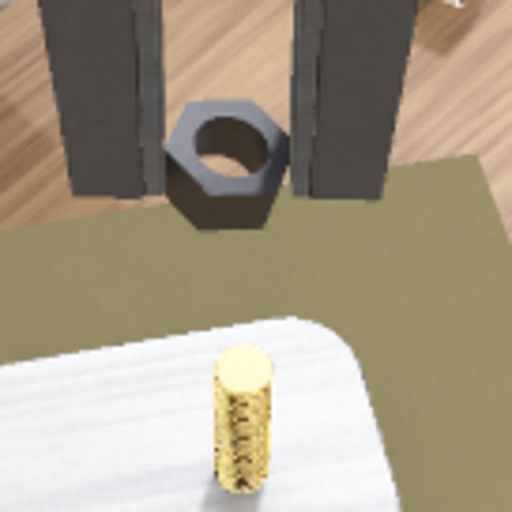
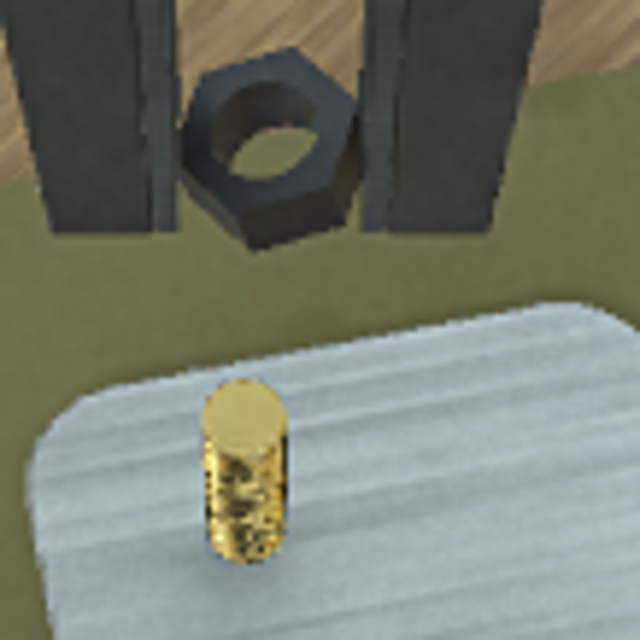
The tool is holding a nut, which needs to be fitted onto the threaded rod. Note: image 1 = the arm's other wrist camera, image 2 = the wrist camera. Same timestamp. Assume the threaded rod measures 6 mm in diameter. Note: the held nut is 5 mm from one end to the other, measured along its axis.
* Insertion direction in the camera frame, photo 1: [0.00, 0.59, 0.81]

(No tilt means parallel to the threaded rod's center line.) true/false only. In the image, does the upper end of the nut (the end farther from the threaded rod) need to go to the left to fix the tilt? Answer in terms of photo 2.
false

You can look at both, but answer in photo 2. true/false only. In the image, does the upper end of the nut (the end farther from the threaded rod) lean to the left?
true

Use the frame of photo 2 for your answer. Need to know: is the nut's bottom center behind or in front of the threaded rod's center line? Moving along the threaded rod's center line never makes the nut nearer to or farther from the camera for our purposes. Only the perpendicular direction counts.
Behind

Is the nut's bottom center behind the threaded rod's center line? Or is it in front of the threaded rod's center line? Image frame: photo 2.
Behind
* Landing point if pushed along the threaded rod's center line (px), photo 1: [218, 379]
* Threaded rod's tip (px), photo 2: [244, 415]
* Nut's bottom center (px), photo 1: [218, 185]
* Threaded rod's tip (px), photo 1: [243, 367]
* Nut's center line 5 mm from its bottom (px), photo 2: [264, 130]

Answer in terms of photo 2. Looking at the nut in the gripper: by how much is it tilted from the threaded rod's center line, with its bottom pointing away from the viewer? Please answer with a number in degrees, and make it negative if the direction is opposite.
1
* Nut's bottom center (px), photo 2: [281, 173]
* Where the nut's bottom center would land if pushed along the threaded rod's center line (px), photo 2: [279, 398]
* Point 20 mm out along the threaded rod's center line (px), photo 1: [246, 247]
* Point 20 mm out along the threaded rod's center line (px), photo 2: [241, 278]
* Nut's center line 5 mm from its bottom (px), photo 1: [231, 147]
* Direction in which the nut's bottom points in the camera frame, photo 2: [0.20, 0.34, 0.92]

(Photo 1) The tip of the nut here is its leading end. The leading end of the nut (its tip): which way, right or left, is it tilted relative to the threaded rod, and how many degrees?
Left, 12°
